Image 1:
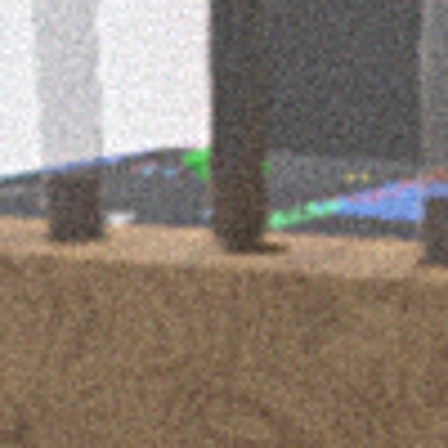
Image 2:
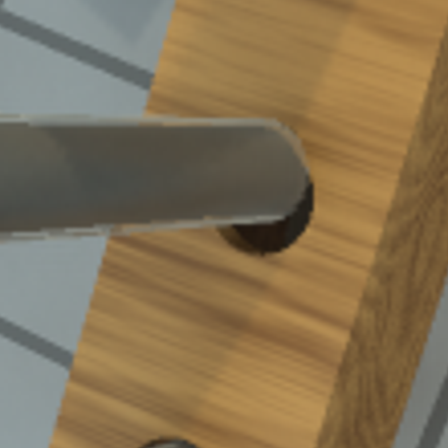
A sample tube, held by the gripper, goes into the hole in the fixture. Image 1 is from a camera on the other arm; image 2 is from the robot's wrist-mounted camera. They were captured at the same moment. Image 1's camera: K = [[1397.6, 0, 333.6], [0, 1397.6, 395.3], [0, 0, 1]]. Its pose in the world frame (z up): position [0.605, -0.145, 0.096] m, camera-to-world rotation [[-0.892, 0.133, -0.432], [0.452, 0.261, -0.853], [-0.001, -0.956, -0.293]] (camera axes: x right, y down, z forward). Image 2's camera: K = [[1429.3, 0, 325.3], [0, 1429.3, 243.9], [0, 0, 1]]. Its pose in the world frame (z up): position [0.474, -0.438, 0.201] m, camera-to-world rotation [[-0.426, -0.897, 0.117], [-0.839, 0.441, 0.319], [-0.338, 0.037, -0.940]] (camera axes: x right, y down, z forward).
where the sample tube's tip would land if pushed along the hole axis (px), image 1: x=239, y=246
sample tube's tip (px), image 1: x=239, y=238
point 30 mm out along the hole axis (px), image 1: x=253, y=83
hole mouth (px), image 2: x=260, y=198
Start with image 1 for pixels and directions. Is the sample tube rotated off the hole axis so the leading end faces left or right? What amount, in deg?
1° left
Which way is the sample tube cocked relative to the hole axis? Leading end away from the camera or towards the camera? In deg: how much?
13° away
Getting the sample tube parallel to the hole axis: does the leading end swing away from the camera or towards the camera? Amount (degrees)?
13° towards
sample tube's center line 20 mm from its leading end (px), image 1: x=238, y=135
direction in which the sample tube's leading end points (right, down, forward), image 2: [0.54, -0.06, 0.84]
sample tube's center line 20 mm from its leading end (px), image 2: x=159, y=173
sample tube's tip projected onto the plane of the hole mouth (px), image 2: x=275, y=170
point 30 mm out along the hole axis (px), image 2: x=142, y=200
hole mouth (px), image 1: x=256, y=248
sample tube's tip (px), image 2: x=270, y=170
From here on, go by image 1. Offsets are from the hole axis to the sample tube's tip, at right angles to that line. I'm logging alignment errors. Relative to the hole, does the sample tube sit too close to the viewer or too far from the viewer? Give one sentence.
It sits too far from the viewer.
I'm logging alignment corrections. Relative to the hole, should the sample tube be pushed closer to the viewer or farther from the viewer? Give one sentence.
It should be pushed closer to the viewer.
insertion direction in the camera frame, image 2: [0.34, -0.04, 0.94]
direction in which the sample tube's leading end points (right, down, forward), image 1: [-0.03, 0.87, 0.50]
